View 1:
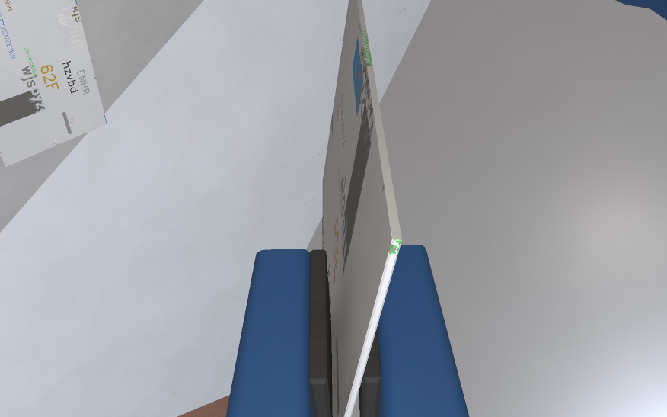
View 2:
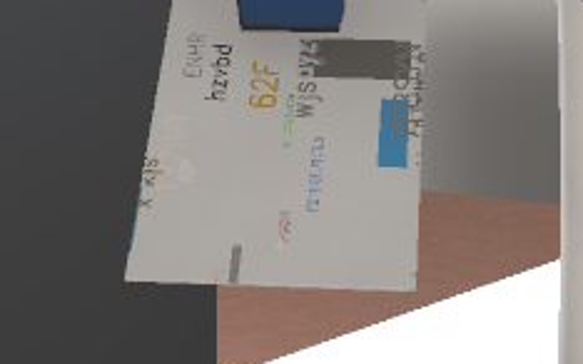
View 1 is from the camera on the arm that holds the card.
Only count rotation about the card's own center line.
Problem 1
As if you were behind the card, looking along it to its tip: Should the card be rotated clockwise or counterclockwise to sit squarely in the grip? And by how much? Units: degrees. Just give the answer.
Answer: Counterclockwise, 10 deg

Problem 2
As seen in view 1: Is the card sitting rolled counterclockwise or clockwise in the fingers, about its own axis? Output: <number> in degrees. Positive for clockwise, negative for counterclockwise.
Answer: +10

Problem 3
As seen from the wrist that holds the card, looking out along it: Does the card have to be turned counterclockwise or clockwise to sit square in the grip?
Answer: Counterclockwise

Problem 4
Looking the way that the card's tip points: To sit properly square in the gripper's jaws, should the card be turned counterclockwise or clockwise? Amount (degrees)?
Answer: Counterclockwise, 10 deg
